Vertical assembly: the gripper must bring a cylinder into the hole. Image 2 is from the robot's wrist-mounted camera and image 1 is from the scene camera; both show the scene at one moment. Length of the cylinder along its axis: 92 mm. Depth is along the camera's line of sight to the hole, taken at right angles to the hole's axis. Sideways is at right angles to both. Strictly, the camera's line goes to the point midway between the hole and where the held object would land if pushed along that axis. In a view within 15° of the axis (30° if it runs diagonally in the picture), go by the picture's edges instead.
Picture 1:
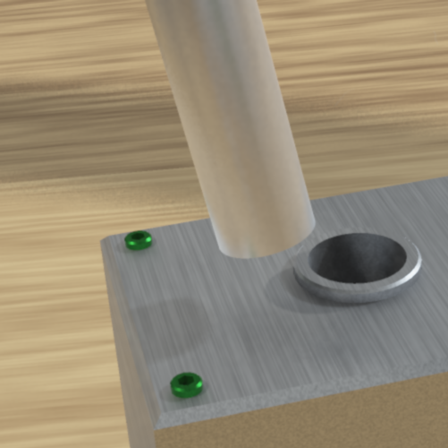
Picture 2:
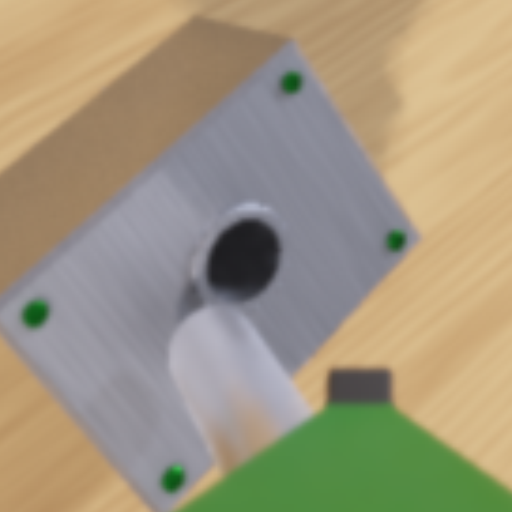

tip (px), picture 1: (266, 233)
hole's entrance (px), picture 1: (357, 257)
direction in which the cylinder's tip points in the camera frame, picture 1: [0.25, 0.87, 0.42]
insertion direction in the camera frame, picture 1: [0.07, 0.86, 0.50]
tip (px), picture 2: (212, 349)
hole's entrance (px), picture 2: (244, 260)
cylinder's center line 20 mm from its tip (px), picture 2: (243, 403)
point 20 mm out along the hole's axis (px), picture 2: (300, 295)
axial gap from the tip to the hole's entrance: 8.2 mm
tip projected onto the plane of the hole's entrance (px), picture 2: (191, 332)
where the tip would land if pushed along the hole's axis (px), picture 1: (270, 283)
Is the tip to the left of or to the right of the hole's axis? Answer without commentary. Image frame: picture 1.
left
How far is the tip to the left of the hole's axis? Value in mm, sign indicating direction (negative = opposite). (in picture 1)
12.6
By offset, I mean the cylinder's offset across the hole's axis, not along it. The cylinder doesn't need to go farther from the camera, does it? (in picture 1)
Yes, it does.
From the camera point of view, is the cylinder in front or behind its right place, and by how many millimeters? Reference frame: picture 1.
In front, 5.9 mm
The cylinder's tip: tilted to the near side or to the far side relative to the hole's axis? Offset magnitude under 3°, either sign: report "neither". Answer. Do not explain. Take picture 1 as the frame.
near side
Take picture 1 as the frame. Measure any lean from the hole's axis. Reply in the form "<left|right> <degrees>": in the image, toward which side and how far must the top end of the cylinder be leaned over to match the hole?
right 11
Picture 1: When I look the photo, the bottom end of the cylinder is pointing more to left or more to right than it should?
right
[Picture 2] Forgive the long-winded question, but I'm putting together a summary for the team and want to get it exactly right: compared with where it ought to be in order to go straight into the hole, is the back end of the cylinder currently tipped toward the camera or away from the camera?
Toward
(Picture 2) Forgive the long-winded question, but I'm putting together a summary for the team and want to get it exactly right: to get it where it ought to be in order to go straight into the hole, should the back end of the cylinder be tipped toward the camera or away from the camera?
Away
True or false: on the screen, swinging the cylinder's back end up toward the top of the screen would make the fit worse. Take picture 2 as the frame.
False
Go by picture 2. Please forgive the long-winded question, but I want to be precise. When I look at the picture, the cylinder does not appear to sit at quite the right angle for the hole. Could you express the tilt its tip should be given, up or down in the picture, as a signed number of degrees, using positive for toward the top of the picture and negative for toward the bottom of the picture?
-7°
